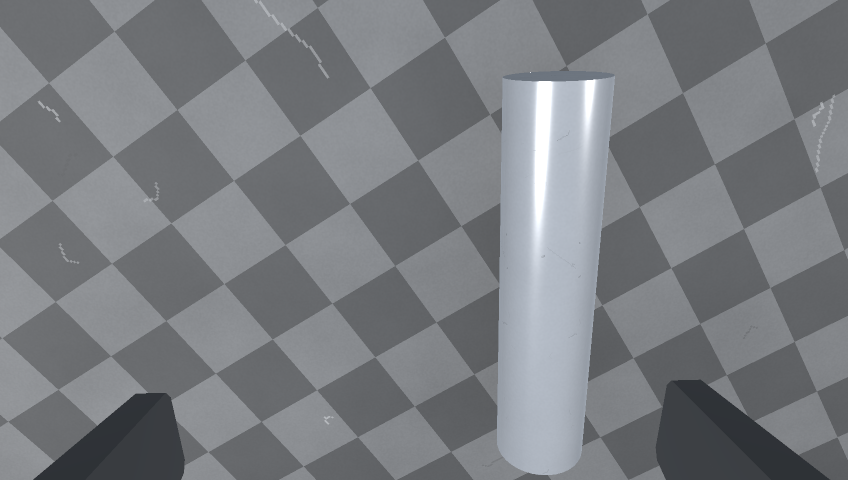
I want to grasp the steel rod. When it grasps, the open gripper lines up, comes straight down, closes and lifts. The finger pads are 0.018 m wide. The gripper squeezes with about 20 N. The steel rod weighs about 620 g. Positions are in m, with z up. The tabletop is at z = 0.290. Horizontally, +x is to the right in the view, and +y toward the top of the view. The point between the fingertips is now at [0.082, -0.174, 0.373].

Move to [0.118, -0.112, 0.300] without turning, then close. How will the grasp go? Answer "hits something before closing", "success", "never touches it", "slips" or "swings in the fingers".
swings in the fingers

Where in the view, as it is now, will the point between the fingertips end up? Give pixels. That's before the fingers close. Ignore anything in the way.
[549, 50]
